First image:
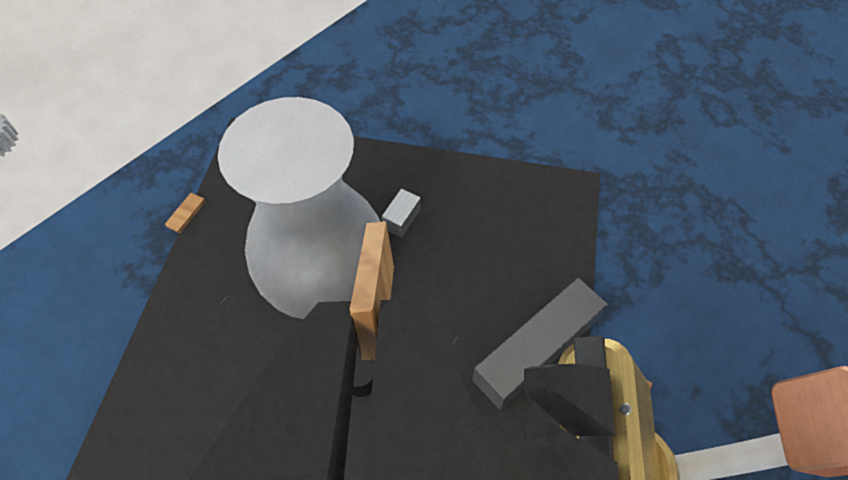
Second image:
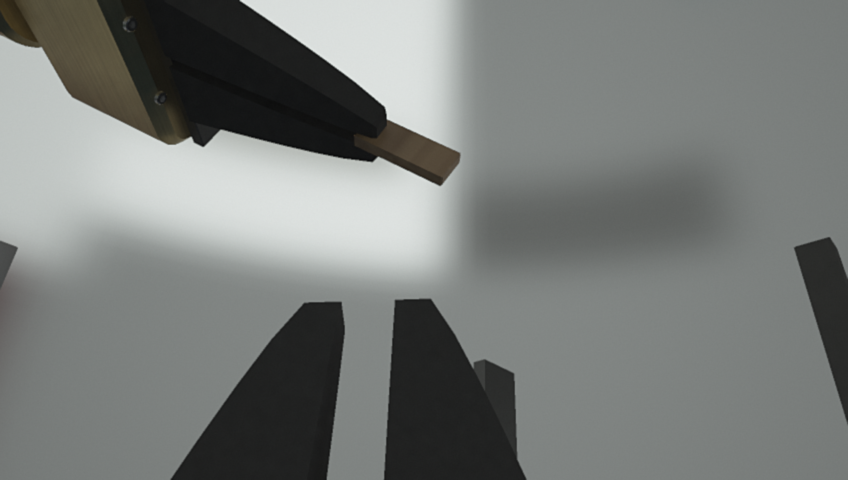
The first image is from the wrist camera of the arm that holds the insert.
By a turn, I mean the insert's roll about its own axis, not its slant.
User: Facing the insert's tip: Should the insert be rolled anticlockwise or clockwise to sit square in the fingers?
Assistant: Anticlockwise
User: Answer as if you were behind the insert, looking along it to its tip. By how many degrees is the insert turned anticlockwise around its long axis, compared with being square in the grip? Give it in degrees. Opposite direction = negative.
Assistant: 5
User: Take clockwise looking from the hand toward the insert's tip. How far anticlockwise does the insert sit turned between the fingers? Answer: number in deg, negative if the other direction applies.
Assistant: 5
